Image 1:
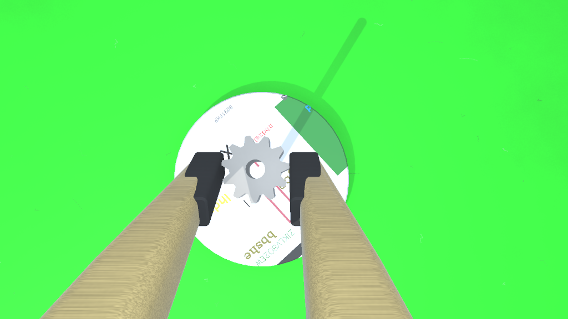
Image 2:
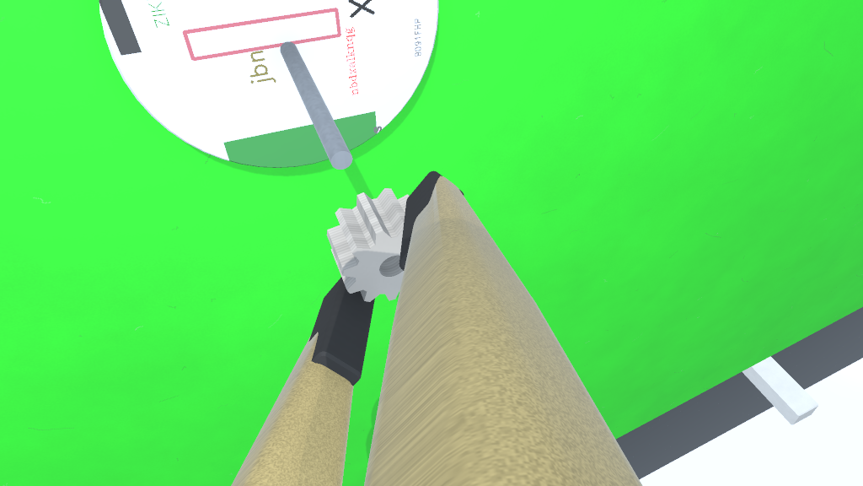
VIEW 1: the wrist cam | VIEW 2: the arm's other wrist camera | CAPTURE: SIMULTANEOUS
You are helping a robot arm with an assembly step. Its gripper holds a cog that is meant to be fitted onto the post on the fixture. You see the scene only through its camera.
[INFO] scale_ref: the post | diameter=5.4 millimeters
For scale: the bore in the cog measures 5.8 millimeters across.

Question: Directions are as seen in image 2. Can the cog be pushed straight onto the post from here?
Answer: Yes. It's lined up and straight, so push it straight on.
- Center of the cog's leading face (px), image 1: (258, 170)
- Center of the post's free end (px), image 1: (263, 171)
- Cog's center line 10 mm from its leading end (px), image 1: (255, 169)
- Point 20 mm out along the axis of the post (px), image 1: (259, 170)
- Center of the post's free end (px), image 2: (341, 160)
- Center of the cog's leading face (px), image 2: (374, 227)
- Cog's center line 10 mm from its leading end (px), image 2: (390, 259)
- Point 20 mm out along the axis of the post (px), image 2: (366, 211)
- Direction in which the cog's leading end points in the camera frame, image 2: [-0.38, -0.65, 0.65]
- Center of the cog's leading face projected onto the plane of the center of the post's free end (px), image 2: (341, 159)
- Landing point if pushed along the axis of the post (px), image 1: (263, 171)

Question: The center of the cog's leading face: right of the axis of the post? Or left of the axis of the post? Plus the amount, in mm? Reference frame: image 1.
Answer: 0 mm

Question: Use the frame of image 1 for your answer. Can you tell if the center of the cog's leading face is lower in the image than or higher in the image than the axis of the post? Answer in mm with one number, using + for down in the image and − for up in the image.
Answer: 0
